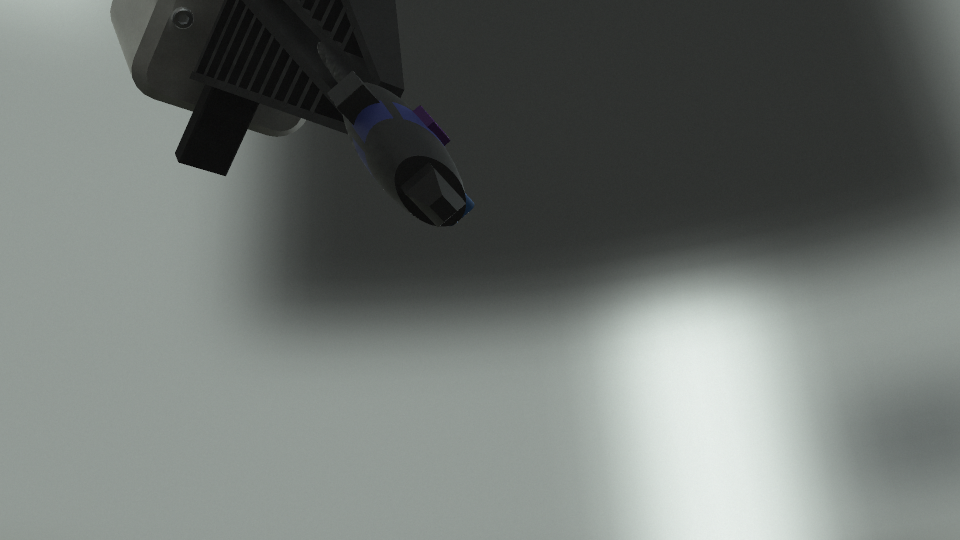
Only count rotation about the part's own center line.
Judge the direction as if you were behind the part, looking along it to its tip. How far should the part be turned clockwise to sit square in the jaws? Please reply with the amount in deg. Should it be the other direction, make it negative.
+25
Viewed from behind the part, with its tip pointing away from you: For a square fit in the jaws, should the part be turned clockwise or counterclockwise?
clockwise
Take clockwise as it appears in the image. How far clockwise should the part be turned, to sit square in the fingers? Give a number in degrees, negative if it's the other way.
-25
